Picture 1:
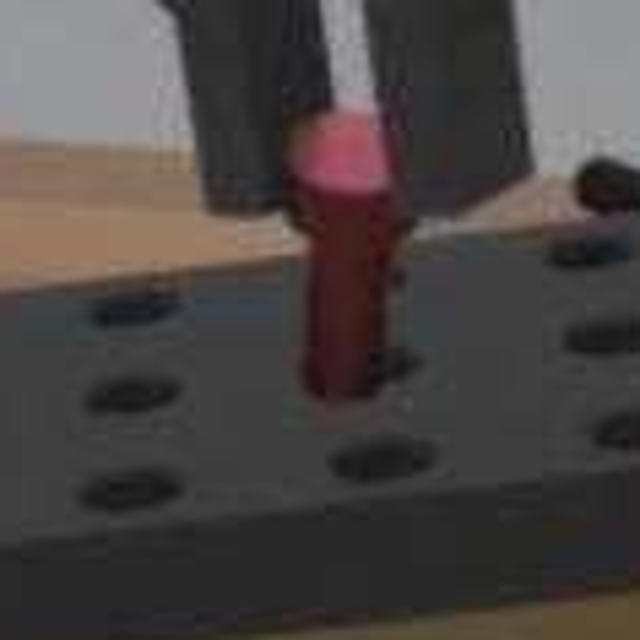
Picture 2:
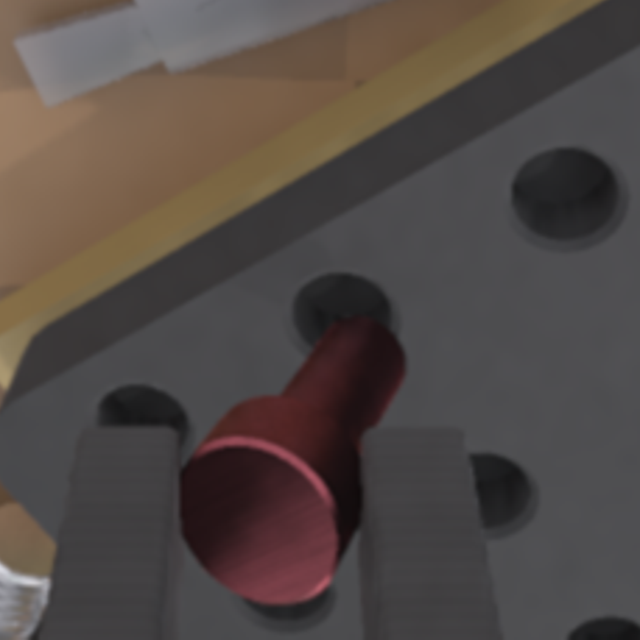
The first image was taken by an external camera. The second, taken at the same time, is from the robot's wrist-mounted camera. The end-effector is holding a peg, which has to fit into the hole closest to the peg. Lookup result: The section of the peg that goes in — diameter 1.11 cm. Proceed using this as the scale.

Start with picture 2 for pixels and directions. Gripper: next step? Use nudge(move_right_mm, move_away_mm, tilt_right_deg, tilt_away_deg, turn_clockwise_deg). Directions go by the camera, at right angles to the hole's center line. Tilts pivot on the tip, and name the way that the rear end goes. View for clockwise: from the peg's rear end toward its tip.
nudge(-3.1, 3.4, 16, 8, 0)

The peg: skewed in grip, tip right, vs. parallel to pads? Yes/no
Yes
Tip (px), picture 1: [341, 379]
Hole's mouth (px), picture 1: [383, 458]
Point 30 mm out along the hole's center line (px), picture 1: [362, 245]
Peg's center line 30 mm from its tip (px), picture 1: [354, 189]
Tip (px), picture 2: [363, 358]
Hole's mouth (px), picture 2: [341, 320]
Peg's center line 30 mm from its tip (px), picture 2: [275, 491]
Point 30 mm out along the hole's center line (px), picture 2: [328, 479]
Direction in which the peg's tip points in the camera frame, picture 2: [0.36, -0.19, 0.91]
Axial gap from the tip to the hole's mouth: 12.2 mm
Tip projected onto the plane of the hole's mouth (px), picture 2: [366, 300]
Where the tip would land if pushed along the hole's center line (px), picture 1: [350, 464]
